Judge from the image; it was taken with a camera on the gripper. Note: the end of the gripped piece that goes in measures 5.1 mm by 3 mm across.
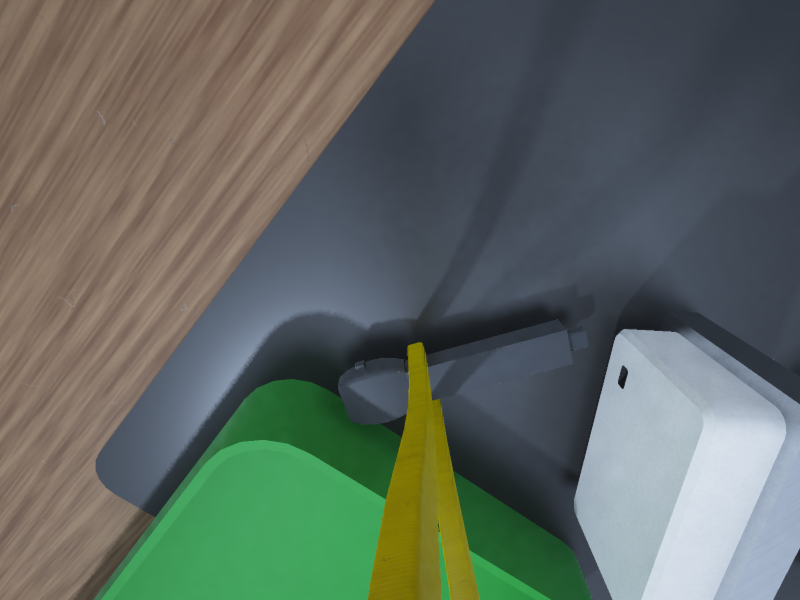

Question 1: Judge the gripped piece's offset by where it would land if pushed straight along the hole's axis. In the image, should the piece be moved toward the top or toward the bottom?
Bottom
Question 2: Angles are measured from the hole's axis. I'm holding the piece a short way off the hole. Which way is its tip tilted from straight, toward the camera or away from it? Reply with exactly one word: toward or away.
toward
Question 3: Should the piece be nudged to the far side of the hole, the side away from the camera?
No
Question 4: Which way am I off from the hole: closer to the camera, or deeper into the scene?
Deeper into the scene.
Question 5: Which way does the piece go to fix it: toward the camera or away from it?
Toward the camera, 1.3 mm.
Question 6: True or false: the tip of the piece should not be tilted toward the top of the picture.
True
